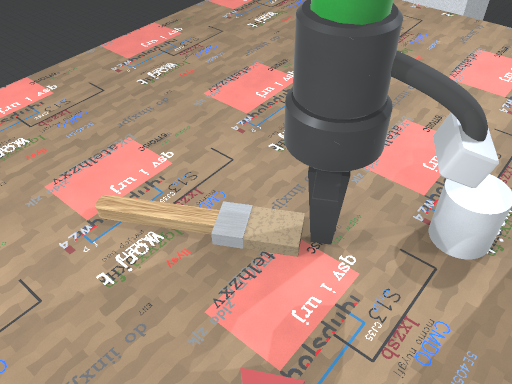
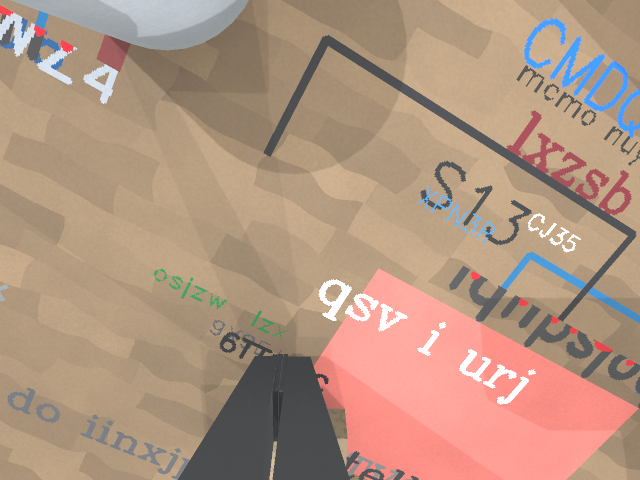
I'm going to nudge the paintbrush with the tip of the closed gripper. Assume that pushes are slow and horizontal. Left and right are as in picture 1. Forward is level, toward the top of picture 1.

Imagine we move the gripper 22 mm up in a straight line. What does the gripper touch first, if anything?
Nothing
